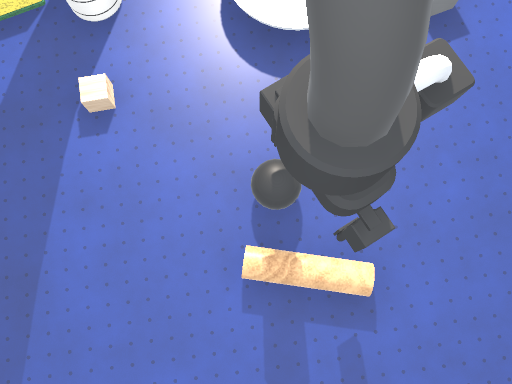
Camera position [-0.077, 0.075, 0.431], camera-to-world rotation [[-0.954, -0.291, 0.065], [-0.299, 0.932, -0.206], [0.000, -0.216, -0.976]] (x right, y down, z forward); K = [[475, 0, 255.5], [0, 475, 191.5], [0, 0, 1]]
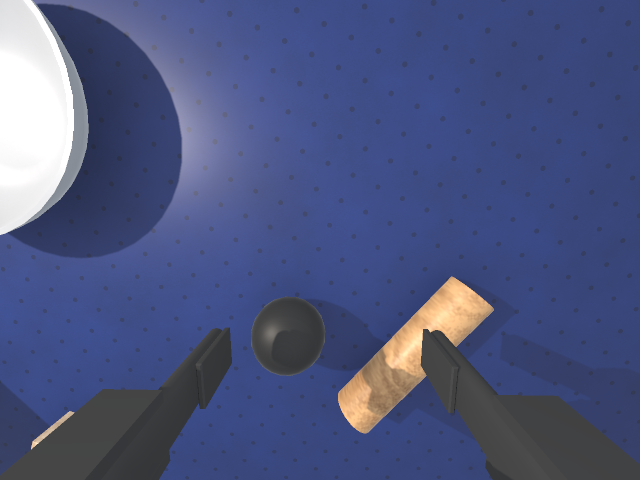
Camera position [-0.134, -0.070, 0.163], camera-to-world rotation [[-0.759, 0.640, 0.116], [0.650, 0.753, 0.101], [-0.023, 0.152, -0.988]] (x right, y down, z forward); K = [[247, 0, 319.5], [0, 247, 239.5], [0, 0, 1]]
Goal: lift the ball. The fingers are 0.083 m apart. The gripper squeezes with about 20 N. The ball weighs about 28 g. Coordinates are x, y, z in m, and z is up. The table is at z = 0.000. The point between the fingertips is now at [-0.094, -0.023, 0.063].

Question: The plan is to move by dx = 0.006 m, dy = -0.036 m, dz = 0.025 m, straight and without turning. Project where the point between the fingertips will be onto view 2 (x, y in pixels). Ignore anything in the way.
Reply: [238, 321]

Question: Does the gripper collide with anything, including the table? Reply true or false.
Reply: false

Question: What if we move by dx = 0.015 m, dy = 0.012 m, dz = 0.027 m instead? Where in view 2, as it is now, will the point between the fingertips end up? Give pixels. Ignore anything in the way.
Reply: [315, 442]

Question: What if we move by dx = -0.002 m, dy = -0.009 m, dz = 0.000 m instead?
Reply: [314, 328]

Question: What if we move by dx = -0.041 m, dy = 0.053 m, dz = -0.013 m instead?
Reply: [459, 359]

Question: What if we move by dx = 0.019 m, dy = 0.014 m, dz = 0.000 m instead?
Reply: [314, 393]

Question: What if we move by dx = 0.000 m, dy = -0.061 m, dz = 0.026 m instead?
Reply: [197, 255]
